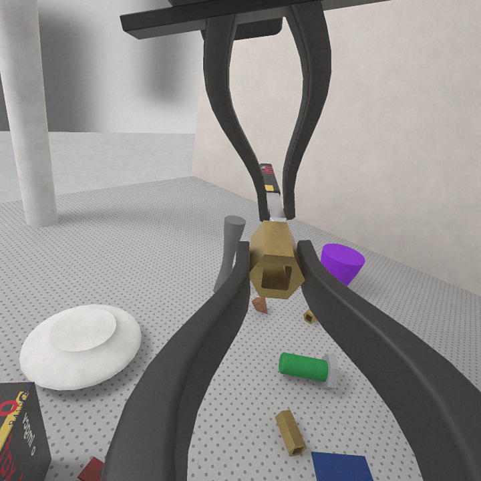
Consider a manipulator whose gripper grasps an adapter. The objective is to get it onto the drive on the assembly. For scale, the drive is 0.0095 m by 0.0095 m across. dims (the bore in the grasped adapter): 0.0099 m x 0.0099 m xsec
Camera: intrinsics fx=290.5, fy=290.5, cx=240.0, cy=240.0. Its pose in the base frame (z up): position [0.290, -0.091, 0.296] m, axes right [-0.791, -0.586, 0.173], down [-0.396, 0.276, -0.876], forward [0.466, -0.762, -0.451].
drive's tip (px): (277, 226)
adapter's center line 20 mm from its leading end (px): (274, 259)
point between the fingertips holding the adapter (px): (273, 254)
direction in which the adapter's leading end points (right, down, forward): [0.07, -0.41, 0.91]
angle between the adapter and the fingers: 4 degrees
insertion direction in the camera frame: [0.03, -0.45, 0.89]
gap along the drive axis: 3.0 cm
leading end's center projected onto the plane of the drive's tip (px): (268, 214)
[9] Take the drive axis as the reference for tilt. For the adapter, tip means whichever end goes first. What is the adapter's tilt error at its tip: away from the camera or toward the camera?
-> The tip is off by 3° away from the camera.
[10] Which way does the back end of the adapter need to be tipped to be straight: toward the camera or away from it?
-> The back end needs to be tipped away from the camera.
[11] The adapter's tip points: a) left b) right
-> b
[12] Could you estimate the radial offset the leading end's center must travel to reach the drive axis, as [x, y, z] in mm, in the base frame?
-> [-5.4, -3.7, -6.2]
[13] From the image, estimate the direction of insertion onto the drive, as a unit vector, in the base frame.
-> [0.57, -0.82, -0.01]
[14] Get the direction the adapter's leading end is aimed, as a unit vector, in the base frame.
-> [0.53, -0.84, -0.04]
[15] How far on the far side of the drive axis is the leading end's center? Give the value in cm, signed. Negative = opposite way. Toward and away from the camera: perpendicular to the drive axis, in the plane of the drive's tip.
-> -0.8
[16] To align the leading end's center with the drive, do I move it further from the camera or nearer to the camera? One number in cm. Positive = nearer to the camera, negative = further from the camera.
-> -0.8
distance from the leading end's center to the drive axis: 0.9 cm
